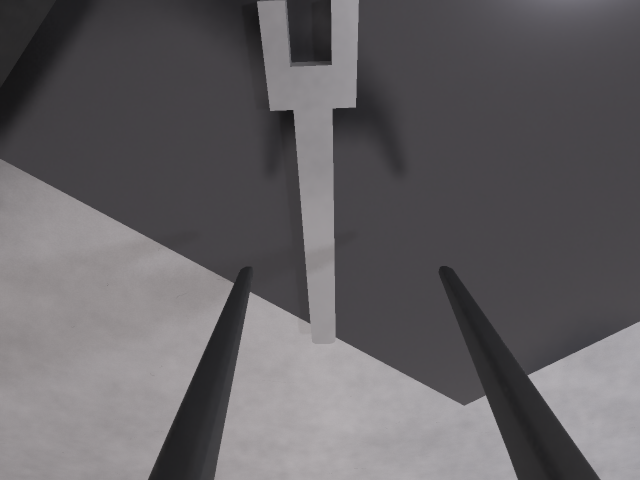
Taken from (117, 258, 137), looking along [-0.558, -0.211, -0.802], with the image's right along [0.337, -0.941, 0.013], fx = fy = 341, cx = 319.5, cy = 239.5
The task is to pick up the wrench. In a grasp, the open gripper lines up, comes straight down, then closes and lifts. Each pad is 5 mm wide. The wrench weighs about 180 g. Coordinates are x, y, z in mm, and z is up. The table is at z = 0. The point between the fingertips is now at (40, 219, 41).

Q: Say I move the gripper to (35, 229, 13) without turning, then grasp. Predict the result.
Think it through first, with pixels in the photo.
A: Open fingertips: (236, 230) and (394, 230)
Their height above the table: 13 mm
Way in: clear.
Between the pads: nothing. They close 5 mm short of it.
Answer: The fingers miss it, and close on air.

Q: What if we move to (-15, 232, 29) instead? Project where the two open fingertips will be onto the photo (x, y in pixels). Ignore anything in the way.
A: (203, 328) and (347, 327)

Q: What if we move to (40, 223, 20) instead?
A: (250, 234) and (415, 234)
